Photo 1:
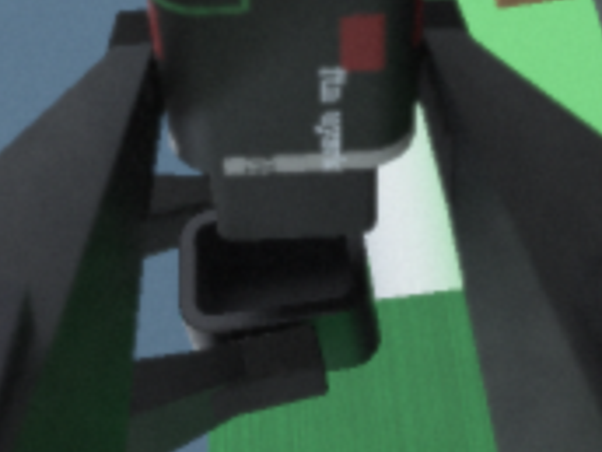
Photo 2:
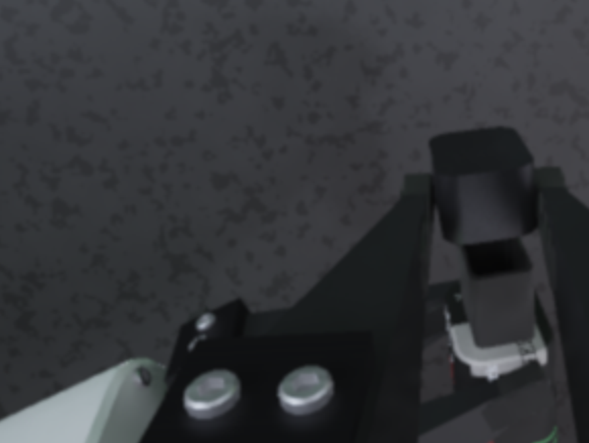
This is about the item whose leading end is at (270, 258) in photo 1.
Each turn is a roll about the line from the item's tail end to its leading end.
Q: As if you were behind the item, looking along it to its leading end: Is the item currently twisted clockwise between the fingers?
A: No
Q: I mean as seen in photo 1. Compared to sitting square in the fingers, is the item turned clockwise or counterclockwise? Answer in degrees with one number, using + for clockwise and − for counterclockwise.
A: 7
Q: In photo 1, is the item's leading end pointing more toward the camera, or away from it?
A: Toward
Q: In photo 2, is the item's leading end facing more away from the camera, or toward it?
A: Away
